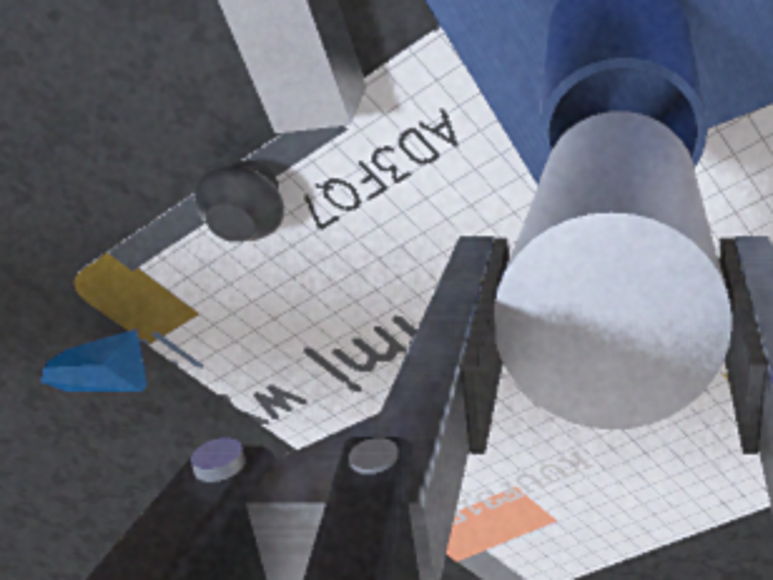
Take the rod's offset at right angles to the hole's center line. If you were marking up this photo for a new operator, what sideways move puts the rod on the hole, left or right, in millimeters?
Right, 1.2 mm
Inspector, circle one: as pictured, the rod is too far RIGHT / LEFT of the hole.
Left
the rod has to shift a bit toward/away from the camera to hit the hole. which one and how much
away, 1.3 mm
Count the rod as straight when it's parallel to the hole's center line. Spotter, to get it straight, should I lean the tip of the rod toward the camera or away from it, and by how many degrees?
Toward the camera, 19.1°
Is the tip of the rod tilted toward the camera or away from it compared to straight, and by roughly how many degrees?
Away from the camera, 19.1°
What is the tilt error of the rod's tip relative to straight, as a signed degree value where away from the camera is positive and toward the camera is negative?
+19.1°
